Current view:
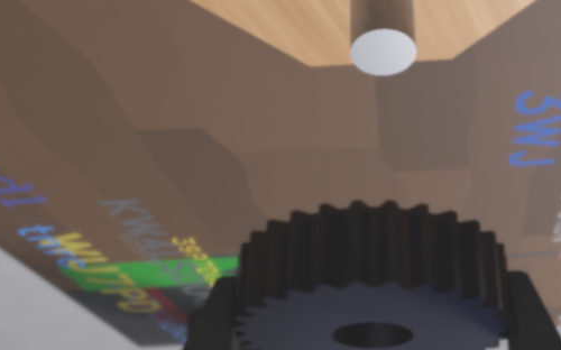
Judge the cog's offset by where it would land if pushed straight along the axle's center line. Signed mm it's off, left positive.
2.6 mm
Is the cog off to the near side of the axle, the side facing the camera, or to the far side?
near
